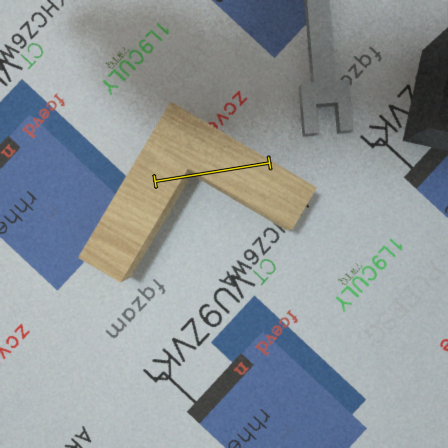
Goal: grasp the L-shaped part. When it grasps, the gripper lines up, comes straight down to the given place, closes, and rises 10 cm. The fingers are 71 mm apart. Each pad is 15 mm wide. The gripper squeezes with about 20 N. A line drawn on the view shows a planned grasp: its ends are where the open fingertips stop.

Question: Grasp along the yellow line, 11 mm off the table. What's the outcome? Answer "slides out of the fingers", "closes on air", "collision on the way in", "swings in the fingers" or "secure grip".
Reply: collision on the way in
